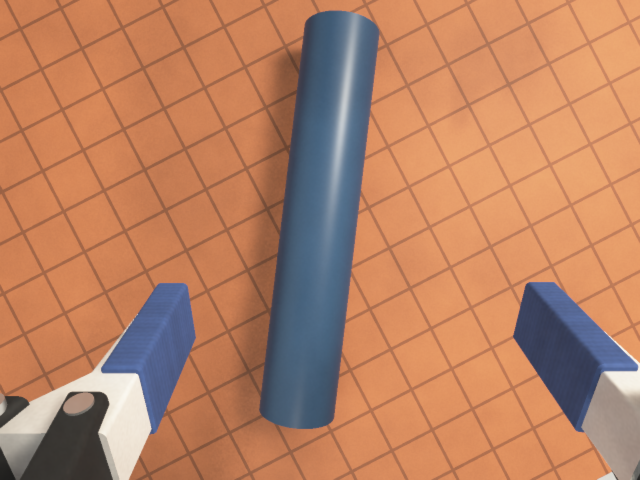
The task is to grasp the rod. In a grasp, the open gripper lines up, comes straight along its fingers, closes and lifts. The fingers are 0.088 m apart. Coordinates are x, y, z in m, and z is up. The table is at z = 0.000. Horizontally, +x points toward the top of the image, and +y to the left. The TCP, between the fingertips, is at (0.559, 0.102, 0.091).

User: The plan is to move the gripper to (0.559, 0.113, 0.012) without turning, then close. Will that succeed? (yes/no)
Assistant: yes
